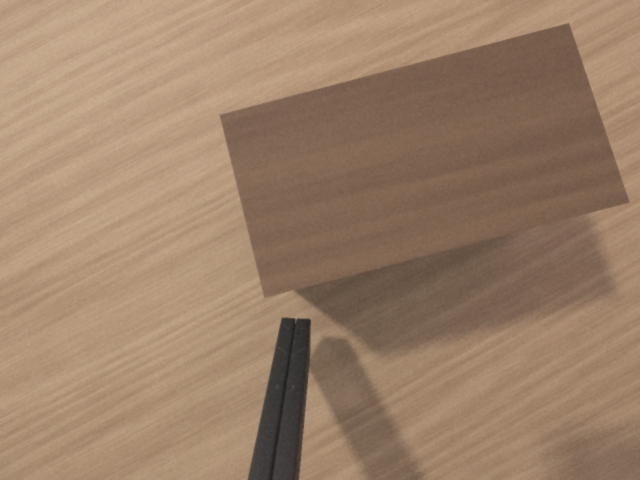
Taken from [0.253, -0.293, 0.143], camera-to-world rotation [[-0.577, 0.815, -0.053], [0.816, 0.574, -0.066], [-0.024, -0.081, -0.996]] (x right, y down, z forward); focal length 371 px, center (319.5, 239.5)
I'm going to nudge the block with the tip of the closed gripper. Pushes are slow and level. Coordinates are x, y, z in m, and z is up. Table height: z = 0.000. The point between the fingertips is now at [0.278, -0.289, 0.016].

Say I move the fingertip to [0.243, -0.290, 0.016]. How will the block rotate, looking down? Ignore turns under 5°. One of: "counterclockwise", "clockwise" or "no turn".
clockwise

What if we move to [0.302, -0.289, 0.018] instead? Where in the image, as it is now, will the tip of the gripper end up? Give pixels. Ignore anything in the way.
[252, 399]
